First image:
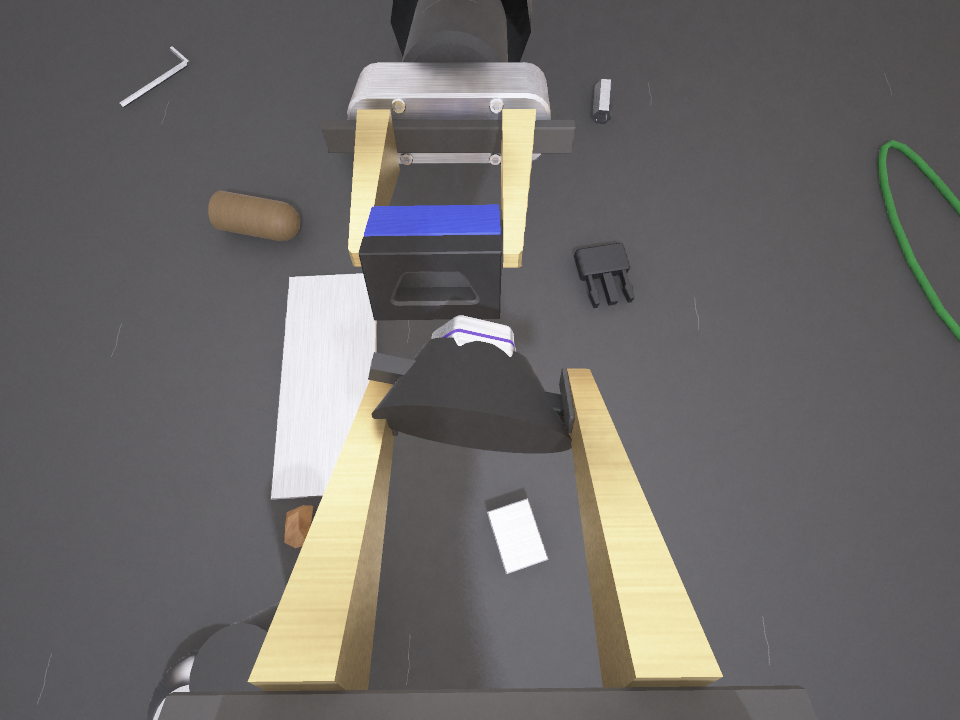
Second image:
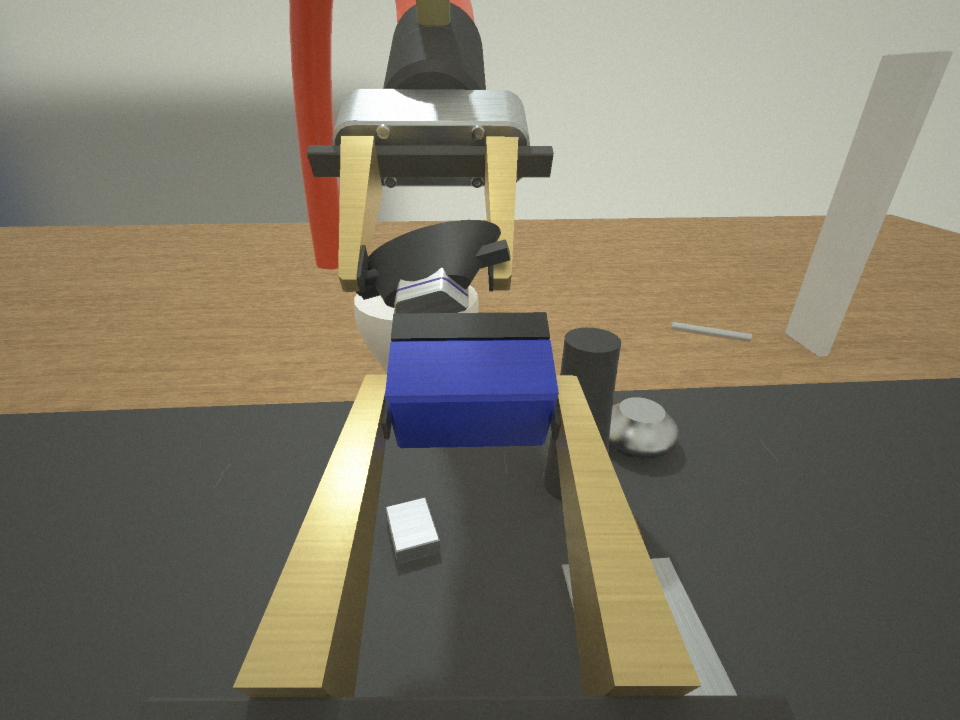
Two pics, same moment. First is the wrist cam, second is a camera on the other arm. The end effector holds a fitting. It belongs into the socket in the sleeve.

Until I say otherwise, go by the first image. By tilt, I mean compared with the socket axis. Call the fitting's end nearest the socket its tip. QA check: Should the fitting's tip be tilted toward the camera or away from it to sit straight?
The tip should be tilted 7° away from the camera.
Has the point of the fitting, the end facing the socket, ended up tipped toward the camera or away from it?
Toward the camera
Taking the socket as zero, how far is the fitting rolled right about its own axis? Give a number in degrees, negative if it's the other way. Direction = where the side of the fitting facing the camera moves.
+19
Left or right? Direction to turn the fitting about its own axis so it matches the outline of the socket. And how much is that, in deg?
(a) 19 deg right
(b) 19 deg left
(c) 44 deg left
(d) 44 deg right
b
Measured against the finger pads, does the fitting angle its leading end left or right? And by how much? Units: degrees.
1 deg right
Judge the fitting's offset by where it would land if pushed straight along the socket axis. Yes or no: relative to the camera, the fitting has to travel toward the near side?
Yes
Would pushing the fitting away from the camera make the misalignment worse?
Yes
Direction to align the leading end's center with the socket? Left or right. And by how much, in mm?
12.2 mm left
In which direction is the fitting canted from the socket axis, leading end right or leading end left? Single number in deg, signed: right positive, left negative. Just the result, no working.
+1
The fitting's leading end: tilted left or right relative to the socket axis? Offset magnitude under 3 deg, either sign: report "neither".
neither
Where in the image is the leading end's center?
(479, 331)
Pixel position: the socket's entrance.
(433, 288)
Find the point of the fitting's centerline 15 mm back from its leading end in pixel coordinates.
(478, 381)
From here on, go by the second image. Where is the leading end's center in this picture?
(425, 308)
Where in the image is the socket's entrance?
(470, 342)
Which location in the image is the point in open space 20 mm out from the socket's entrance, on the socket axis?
(468, 285)
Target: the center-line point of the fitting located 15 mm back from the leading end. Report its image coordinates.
(428, 274)
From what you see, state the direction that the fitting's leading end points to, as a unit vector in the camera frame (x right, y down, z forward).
[0.01, 0.73, -0.69]
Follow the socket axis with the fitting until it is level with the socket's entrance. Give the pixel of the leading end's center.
(423, 348)
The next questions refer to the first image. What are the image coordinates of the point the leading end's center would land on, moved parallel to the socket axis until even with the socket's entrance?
(479, 295)
